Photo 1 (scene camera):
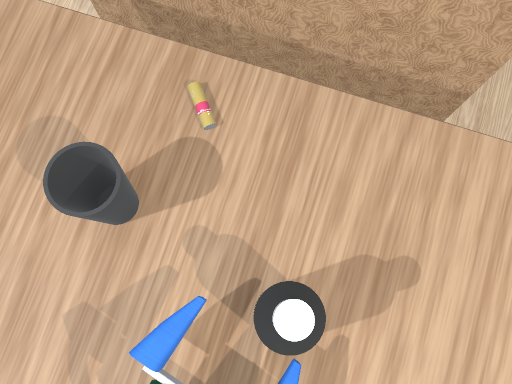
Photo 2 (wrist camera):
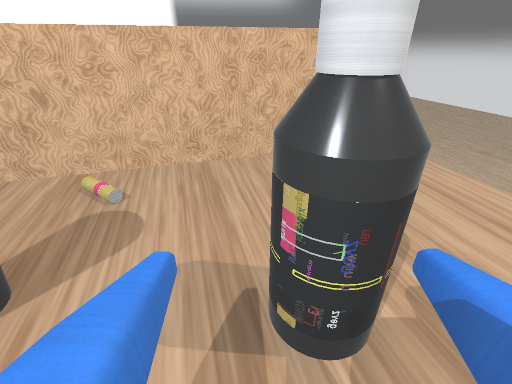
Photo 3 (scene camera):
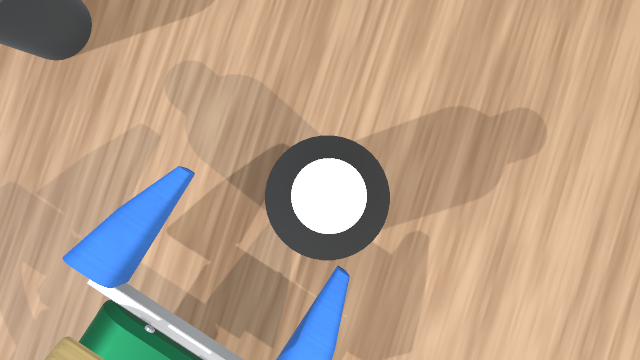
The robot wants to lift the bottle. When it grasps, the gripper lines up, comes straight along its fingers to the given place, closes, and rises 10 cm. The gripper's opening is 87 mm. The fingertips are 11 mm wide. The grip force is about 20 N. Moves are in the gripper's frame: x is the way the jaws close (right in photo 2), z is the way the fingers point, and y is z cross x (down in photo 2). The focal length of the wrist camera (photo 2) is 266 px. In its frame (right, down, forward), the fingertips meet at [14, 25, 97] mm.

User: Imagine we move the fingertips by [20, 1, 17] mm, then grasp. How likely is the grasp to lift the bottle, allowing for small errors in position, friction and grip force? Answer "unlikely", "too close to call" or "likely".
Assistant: likely

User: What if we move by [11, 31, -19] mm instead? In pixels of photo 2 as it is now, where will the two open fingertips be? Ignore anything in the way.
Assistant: [207, 367] and [450, 364]

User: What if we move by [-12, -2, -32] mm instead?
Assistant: [95, 344] and [437, 339]

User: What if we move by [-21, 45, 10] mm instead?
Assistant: [150, 318] and [332, 316]

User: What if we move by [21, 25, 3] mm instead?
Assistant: [237, 302] and [444, 299]
